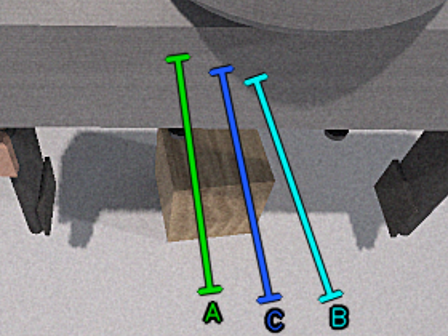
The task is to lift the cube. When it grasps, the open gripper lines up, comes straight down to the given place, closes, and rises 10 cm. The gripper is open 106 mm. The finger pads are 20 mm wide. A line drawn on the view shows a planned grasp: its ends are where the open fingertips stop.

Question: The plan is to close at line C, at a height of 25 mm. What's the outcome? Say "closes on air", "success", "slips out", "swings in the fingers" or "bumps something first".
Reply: success
